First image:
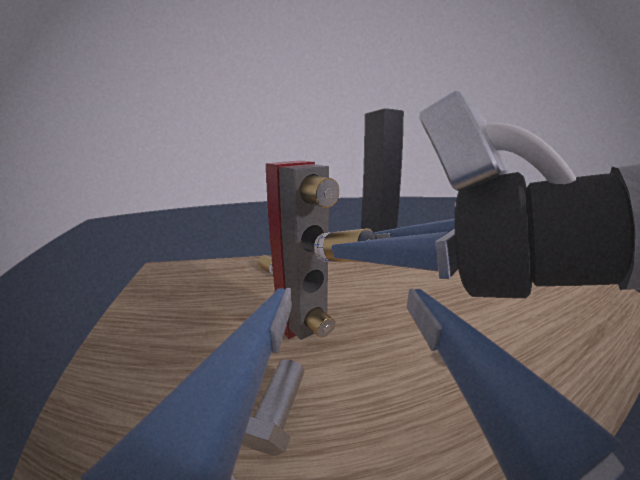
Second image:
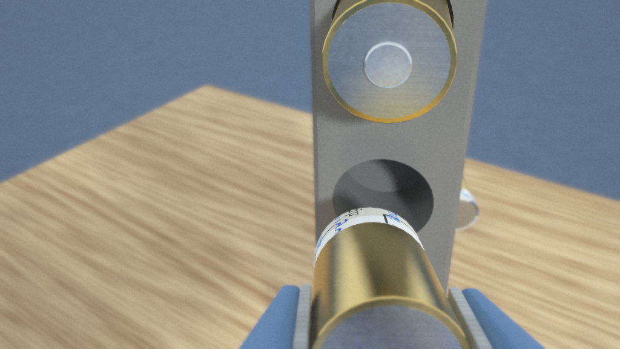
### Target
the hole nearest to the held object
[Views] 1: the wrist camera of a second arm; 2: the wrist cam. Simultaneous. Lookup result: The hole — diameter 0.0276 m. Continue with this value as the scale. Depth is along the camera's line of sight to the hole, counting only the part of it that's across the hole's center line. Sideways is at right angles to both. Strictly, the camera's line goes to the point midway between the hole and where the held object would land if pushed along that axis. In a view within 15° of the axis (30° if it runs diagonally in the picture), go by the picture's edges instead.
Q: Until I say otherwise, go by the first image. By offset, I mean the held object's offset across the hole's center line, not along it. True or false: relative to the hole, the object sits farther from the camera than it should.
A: False
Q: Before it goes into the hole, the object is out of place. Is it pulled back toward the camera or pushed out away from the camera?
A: Pulled back
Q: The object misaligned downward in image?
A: Yes
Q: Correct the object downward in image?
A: No
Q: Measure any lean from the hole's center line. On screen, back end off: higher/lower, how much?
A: Higher, 20°
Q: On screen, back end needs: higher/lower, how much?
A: Lower, 20°
